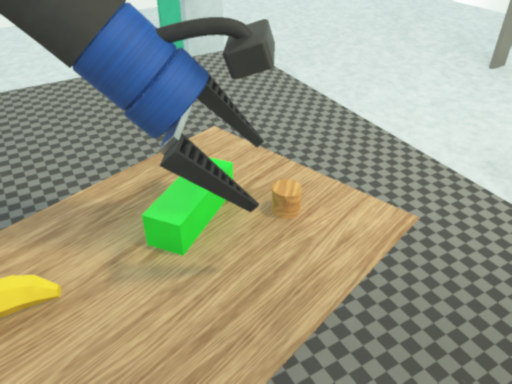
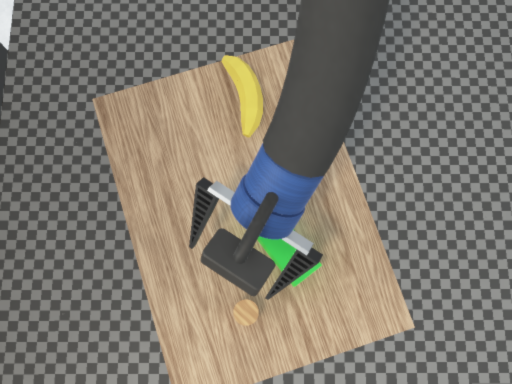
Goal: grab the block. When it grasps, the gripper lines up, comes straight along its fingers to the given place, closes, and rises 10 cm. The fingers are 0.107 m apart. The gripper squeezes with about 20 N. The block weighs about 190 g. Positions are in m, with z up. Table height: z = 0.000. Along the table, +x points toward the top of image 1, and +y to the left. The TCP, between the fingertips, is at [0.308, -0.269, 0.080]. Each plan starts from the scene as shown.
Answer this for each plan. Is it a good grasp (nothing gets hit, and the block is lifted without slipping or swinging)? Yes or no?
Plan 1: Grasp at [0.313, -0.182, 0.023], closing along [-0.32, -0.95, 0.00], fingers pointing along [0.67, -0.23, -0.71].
Yes
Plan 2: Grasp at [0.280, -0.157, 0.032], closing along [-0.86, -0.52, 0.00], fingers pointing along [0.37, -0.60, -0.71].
No
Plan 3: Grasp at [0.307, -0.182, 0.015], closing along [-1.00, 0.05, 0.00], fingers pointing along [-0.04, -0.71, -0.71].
No
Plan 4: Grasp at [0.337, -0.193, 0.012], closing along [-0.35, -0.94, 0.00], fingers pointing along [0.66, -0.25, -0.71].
Yes
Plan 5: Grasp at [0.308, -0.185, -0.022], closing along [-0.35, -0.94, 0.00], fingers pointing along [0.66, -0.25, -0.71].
No
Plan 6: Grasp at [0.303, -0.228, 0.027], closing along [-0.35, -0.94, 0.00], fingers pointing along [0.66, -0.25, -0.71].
No
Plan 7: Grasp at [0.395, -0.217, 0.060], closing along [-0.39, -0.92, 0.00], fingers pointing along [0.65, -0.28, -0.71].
No
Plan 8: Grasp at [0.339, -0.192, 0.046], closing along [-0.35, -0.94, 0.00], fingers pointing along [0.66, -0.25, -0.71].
No
